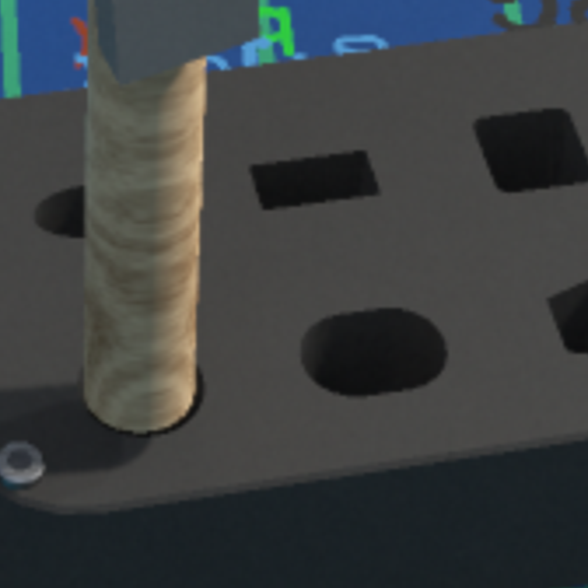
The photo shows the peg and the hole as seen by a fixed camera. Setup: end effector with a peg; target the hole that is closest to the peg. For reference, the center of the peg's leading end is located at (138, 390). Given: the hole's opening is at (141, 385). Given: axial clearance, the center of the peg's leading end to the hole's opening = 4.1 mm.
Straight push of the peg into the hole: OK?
No. Tilt the peg's upper end 5° toward the camera, pivoting on its lower end. Shift the peg 3.8 mm away from the camera. Then push it straight in.
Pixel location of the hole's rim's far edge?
(144, 335)
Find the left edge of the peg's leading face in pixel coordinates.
(83, 387)
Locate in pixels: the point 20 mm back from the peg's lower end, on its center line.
(142, 229)
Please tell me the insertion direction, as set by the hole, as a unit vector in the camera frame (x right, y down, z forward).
[-0.02, 0.74, 0.68]
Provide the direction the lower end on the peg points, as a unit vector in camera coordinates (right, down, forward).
[0.01, 0.79, 0.61]
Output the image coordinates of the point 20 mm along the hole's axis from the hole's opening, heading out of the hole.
(151, 242)
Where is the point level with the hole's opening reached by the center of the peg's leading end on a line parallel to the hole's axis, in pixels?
(136, 419)
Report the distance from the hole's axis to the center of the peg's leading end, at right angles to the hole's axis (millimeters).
3.8
